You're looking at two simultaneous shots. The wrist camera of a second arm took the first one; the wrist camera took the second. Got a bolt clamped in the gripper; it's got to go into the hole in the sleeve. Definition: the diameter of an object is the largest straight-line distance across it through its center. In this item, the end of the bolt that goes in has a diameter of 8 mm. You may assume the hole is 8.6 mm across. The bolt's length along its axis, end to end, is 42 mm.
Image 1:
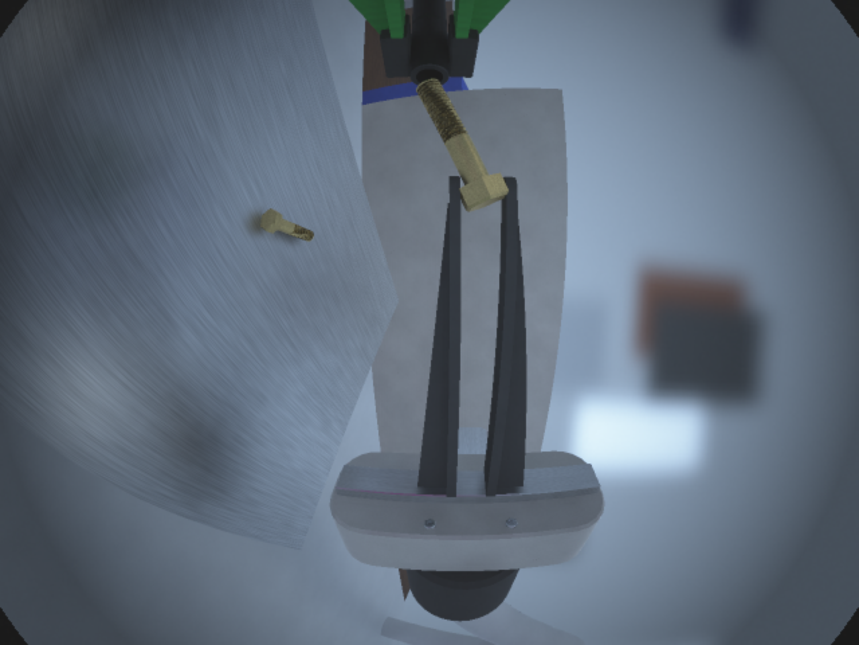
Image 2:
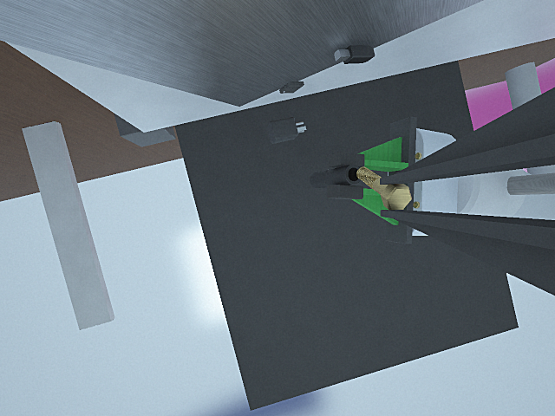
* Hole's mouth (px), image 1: (429, 77)
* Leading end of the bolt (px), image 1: (427, 85)
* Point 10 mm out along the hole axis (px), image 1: (429, 99)
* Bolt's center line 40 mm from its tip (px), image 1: (484, 195)
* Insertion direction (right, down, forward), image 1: [0.00, -1.00, -0.04]
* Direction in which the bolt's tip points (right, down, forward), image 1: [-0.40, -0.90, -0.15]
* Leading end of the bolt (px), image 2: (362, 172)
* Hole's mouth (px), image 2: (353, 174)
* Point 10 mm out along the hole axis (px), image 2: (363, 173)
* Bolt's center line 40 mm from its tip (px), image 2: (397, 197)
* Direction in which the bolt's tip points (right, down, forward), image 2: [-0.18, -0.41, 0.89]
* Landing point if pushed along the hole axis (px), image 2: (356, 173)
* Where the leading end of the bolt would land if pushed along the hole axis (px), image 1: (427, 73)

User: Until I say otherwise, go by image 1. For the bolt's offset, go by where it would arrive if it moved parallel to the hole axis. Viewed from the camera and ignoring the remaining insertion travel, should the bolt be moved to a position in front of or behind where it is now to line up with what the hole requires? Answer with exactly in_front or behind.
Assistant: behind

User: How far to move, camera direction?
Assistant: 2.2 mm away from the camera.

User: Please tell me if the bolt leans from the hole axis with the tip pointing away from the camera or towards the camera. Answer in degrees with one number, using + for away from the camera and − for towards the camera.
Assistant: -7

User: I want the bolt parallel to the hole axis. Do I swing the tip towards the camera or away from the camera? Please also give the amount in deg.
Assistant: Away, 7°

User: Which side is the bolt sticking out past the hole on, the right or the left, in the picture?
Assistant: left

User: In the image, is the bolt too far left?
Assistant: Yes

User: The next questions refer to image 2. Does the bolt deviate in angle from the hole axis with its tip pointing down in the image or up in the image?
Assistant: Up

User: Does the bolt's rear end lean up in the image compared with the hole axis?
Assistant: No
